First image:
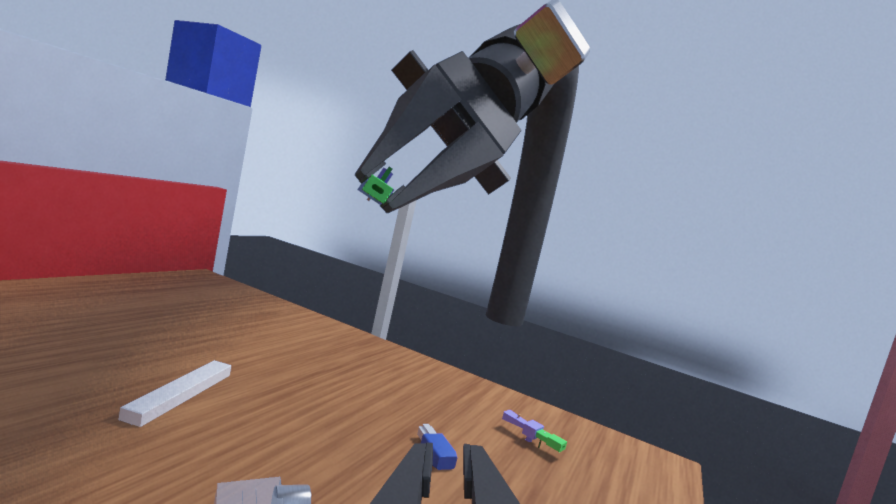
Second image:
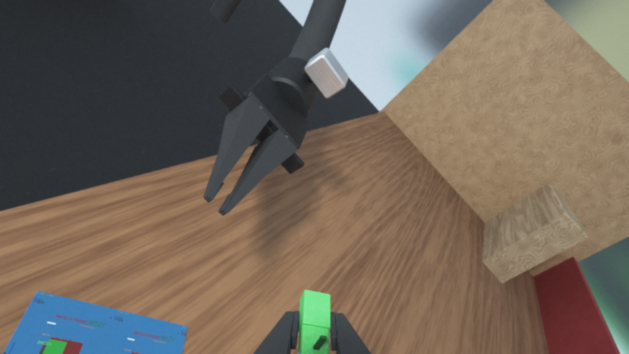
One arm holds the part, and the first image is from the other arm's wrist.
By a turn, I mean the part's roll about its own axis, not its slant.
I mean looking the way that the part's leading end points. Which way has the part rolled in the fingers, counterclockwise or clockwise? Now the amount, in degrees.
clockwise, 16°
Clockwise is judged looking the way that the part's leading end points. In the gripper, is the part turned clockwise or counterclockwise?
clockwise
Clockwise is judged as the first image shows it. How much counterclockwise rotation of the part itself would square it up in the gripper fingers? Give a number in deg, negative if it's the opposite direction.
-16
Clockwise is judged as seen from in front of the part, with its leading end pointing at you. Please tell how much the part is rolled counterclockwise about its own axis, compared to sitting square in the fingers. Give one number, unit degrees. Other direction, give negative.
16
